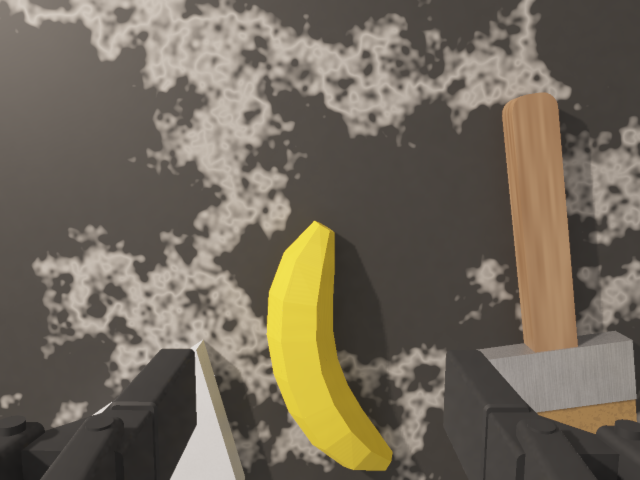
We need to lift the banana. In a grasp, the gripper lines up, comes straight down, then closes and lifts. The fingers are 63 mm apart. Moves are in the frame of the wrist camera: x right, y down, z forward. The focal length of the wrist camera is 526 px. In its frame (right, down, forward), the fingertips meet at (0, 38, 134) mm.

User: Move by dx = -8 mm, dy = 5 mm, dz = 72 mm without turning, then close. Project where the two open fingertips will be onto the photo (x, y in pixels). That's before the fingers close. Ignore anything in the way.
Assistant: (218, 349) and (379, 350)

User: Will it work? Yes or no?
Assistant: No

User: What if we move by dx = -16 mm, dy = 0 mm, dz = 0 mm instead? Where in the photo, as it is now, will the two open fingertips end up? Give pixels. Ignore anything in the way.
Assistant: (135, 388) and (382, 389)

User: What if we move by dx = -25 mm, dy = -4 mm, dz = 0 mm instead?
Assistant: (97, 374) and (344, 375)
